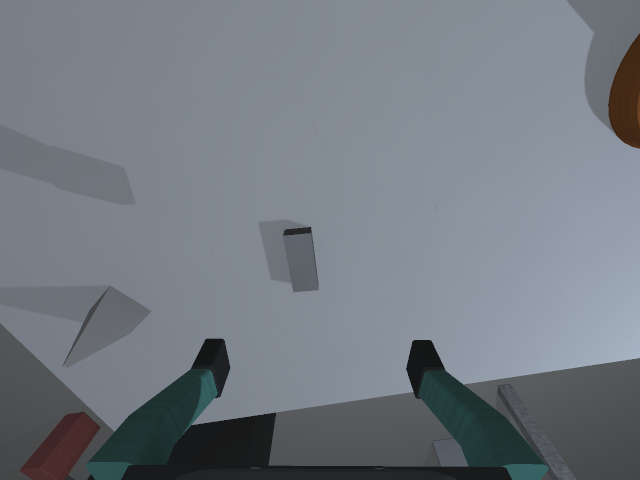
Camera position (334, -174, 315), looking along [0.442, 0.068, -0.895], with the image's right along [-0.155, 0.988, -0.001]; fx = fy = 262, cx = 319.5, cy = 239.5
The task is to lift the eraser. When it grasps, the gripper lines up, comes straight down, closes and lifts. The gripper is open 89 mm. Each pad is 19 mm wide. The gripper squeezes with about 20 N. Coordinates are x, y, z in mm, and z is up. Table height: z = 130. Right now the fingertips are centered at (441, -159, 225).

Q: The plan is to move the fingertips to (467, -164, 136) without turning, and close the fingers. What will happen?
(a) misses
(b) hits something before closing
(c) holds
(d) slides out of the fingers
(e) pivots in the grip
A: c

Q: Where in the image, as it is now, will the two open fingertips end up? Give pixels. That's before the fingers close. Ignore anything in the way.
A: (255, 286) and (361, 286)

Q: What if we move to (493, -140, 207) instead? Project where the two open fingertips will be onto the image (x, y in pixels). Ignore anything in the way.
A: (266, 389) and (404, 390)

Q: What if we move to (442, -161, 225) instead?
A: (221, 355) and (402, 356)

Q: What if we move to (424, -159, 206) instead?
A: (239, 301) and (407, 302)

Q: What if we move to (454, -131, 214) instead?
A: (284, 358) and (443, 359)
